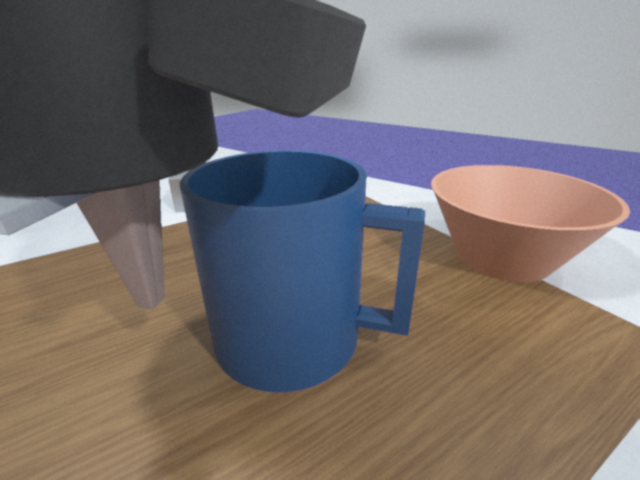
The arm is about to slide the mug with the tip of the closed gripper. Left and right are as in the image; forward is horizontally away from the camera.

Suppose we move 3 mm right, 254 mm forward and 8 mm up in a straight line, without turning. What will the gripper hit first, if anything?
Nothing
